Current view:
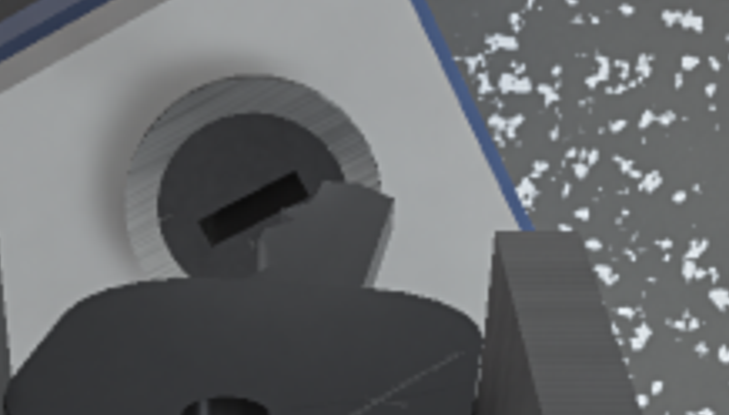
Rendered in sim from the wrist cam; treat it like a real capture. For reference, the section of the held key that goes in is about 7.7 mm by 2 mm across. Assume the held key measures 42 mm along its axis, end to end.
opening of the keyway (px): x=253, y=208
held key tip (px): x=340, y=196
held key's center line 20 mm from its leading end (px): x=291, y=303
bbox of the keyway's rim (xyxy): [197, 169, 309, 247]
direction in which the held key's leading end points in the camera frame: [0.21, -0.43, 0.88]
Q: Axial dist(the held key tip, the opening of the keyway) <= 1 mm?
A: no
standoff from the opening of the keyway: 7.0 mm
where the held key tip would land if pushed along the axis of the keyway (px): x=337, y=171
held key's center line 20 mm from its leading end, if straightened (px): x=351, y=290
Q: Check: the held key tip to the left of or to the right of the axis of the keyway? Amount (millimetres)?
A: 5.9 mm right
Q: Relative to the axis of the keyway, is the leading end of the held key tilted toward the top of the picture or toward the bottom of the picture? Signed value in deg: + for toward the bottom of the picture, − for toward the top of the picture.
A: -3
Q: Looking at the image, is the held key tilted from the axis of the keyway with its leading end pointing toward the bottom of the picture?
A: no
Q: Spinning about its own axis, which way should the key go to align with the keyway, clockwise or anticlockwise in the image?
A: It should go anticlockwise.
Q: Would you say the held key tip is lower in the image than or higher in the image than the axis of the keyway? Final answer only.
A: higher
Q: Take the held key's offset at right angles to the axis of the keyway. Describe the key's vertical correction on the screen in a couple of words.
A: Move it down
